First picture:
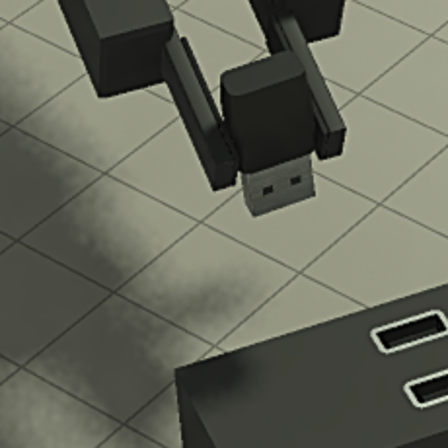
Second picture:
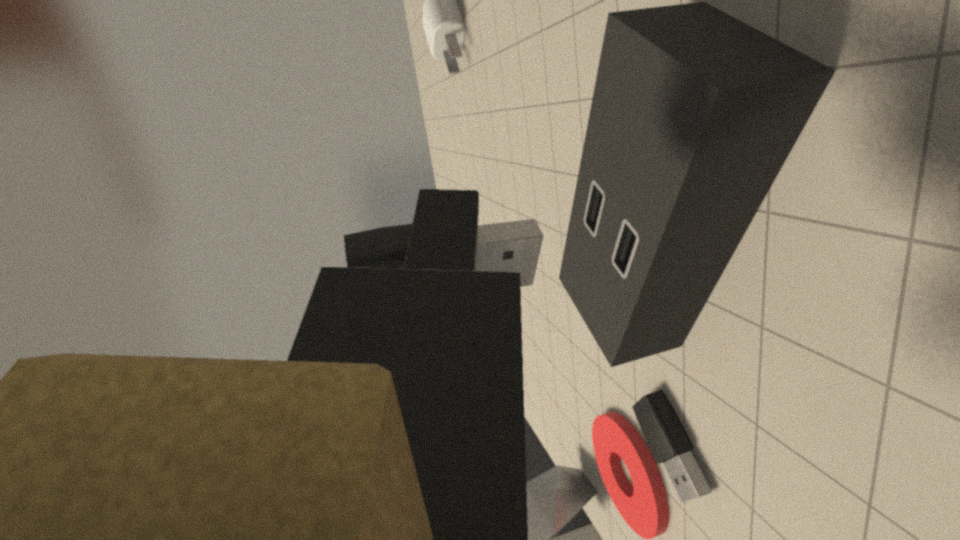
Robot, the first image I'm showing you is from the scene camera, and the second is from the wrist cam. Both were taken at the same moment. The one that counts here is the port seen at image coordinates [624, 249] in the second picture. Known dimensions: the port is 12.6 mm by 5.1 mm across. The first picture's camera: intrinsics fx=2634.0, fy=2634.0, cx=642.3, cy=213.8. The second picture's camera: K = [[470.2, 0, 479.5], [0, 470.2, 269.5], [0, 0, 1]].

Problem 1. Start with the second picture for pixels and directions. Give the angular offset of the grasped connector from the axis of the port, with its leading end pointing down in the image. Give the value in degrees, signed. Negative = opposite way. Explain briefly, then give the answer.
Leading end at [533, 253]
10 mm back along its center line: [478, 260]
If it were straight, that would be at [478, 265]
The difference has a component of 5.1 px up in the image
At about 5.96 px/mm, that's 5.1 / 5.96 = 0.9 mm
Its rear end leans asin(0.9 / 10) = 5° that way, so its leading end points down in the image
Final answer: 5

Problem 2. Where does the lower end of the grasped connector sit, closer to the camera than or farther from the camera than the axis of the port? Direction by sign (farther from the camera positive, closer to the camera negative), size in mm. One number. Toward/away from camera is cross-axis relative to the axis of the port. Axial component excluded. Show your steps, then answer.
The second picture: leading end at [533, 253], port at [624, 249]
The first picture: leading end at [280, 199], port at [411, 331]
Let g be the gap along the axis, d the offset away from the second picture's camera, and s the offset downward in the second picture
s ≈ -3.5 mm
In the second picture it looks 14.6 mm out along the axis: 0.87 g + 0.49 d + 0.01 s = 14.6
In the first picture it looks -22.8 mm across the axis (right is positive): 0.95 d + 0.32 s = -22.8
Solving: g = 29.7 mm, d = -22.8 mm
Final answer: -22.8

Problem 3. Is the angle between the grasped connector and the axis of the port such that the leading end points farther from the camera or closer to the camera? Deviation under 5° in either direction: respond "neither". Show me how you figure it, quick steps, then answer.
Leading end at [533, 253]
10 mm back along its center line: [478, 260]
If it were straight, that would be at [478, 265]
The difference has a component of 0.2 px closer to the camera
At about 1.27 px/mm, that's 0.2 / 1.27 = 0.2 mm
Its rear end leans asin(0.2 / 10) = 1° that way, so its leading end points farther from the camera
Final answer: neither
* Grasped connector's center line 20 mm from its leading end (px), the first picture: [268, 118]
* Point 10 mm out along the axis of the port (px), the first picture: [410, 292]
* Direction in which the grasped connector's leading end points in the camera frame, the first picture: [0.00, 0.70, 0.72]
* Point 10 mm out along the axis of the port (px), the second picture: [585, 259]
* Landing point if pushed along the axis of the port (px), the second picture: [682, 219]
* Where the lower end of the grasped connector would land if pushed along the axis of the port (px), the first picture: [288, 320]

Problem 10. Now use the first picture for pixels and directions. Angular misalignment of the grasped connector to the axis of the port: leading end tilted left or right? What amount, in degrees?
3° right

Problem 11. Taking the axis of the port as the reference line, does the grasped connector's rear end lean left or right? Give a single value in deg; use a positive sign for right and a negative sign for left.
-3
